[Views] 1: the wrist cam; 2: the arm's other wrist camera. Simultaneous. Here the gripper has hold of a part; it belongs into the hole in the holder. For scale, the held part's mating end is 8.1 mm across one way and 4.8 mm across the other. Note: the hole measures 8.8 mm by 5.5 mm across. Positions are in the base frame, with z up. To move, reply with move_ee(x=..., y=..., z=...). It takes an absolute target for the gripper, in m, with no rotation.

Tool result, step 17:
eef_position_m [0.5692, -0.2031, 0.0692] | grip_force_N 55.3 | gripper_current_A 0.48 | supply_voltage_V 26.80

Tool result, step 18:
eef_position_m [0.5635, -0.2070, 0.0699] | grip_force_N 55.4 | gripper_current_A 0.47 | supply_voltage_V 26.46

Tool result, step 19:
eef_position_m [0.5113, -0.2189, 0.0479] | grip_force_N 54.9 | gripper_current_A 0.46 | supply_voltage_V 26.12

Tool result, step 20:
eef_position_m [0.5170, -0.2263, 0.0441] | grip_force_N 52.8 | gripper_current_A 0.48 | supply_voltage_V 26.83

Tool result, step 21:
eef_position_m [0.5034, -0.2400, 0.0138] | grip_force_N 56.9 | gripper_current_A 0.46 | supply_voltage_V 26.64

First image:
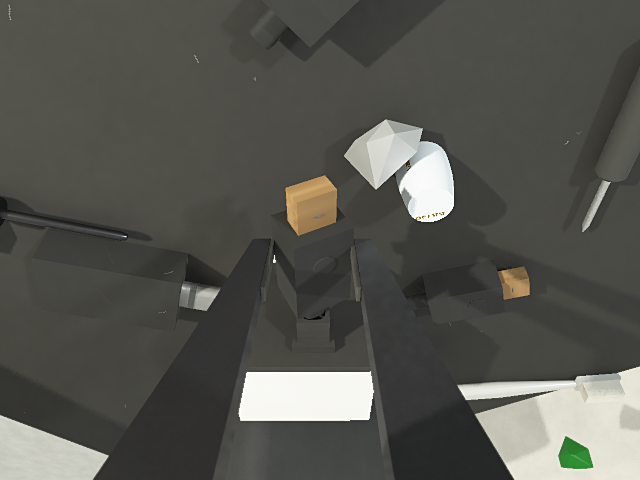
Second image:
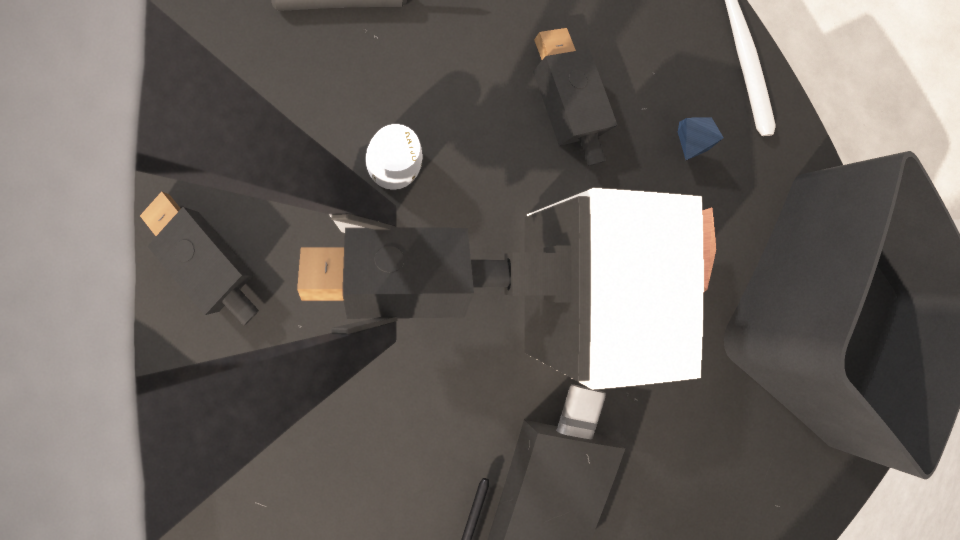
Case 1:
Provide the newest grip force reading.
56.9 N
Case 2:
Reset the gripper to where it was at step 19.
move_ee(x=0.5113, y=-0.2189, z=0.0479)
